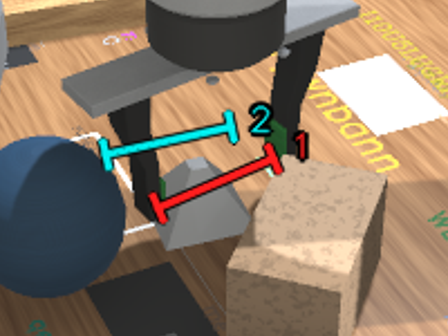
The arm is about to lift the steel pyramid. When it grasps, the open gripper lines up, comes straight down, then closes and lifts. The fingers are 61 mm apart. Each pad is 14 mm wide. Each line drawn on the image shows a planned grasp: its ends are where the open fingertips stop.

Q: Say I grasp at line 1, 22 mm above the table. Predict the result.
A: It slips out of the fingers as they lift.
